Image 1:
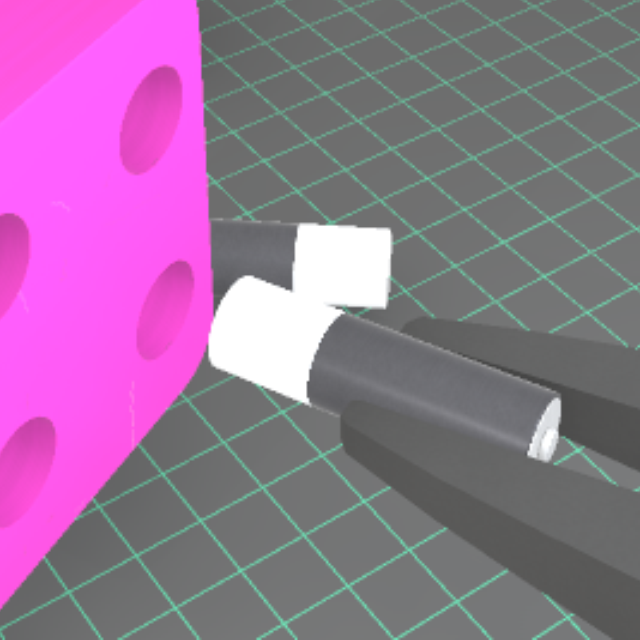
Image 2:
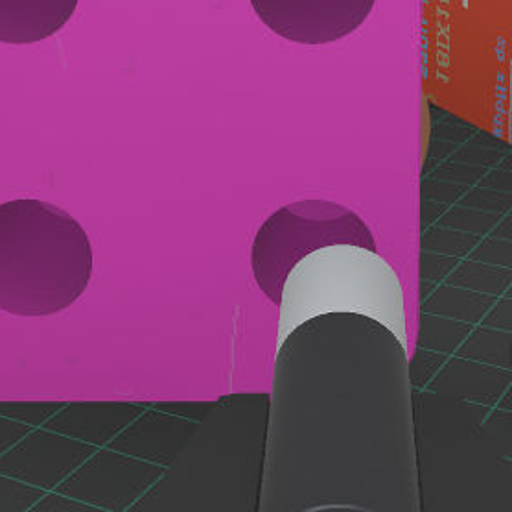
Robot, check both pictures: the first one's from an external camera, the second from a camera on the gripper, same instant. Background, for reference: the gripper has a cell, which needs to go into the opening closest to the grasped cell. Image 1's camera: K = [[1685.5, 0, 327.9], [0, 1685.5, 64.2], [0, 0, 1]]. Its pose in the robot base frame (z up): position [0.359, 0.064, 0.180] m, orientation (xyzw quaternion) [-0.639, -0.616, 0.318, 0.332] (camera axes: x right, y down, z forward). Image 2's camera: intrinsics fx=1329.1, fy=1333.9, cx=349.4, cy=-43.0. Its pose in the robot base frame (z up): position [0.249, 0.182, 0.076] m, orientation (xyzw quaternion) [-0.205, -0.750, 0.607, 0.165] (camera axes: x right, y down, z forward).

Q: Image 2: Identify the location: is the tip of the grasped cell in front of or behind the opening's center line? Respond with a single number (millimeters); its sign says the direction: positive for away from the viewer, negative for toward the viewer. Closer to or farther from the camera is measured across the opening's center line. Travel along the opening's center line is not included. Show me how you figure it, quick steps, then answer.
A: Image 2: tip at (342, 299), opening at (314, 258)
Image 1: tip at (231, 320), opening at (165, 310)
Let g be the gap along the axis, d the offset away from image 2's camera, and s the offset to the right in image 2
s ≈ 3.6 mm
In image 2 it looks 4.5 mm out along the axis: 0.42 g + 0.91 d - 0.02 s = 4.5
In image 1 it looks 9.6 mm out along the axis: 0.9 g + 0.31 d + 0.29 s = 9.6
Solving: g = 9.2 mm, d = 0.8 mm
So: 0.8
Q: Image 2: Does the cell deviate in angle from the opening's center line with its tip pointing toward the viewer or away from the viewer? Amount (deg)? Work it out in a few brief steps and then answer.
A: If it were straight, the cell would be seen about 26° from end-on
It's seen about 27° from end-on
Its back end leans 27 - 26 = 1° away from the viewer, so its tip points toward the viewer
So: Toward, 1 degree
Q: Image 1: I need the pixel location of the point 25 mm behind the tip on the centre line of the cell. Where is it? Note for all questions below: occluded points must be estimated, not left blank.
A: (381, 379)
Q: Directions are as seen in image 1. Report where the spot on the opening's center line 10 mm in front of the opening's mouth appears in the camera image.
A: (223, 332)
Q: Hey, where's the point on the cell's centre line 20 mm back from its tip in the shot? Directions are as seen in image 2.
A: (341, 389)
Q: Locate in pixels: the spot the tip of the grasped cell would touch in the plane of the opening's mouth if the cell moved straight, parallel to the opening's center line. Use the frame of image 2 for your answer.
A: (342, 265)
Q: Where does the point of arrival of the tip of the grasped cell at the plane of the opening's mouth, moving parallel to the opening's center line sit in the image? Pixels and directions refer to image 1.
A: (179, 300)
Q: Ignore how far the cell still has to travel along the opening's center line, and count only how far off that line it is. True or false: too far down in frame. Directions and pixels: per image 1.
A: False
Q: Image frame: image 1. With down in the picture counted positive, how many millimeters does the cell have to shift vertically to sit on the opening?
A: 2.1 mm
